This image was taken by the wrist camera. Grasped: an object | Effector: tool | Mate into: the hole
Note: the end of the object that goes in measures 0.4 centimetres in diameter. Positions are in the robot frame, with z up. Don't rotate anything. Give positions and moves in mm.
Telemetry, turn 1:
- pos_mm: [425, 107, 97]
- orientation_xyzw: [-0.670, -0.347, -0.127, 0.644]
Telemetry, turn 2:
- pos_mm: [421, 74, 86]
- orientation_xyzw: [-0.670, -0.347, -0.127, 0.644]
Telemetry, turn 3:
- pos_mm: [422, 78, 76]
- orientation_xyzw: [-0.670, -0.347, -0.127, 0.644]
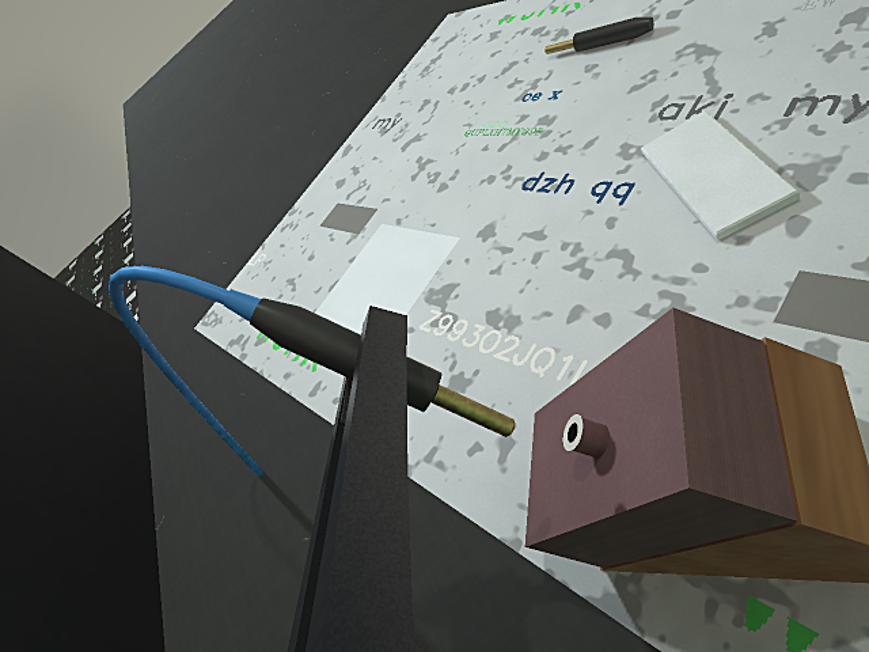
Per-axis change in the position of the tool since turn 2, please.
[1, 4, -10]
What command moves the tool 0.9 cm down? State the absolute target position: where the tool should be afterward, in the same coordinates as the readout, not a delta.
[422, 78, 67]
